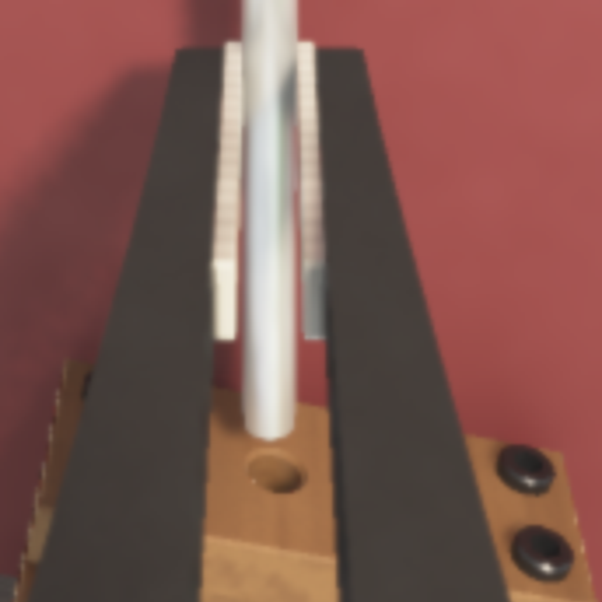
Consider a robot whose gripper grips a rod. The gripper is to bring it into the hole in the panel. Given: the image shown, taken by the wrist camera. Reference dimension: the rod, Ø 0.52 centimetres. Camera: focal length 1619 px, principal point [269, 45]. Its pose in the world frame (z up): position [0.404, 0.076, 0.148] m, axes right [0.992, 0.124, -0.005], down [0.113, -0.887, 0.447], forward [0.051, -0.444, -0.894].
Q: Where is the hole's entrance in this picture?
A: [276, 470]
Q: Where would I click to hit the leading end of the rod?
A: [269, 422]
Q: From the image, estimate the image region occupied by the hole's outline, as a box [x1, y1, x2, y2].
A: [249, 451, 302, 489]
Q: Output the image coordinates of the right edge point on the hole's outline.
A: [302, 478]
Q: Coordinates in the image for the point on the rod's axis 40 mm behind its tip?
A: [269, 71]
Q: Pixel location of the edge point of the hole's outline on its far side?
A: [281, 452]
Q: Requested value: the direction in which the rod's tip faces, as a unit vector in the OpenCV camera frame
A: [0.00, 0.91, 0.41]
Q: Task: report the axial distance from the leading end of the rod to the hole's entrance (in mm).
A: 6 mm
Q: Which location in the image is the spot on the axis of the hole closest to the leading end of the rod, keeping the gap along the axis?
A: [288, 428]
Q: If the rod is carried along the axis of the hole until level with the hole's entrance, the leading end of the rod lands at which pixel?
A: [257, 464]
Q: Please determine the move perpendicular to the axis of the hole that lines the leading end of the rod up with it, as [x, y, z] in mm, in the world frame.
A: [2.0, -0.2, 0.3]
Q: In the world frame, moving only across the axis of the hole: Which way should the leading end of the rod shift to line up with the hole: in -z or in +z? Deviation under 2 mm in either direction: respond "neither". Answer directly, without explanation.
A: neither
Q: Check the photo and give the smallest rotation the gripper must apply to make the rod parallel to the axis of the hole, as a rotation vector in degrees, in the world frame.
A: [3, 0, -13]
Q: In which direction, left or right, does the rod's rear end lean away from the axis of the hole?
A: left
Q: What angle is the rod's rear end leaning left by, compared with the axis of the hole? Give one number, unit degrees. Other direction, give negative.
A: 13.4
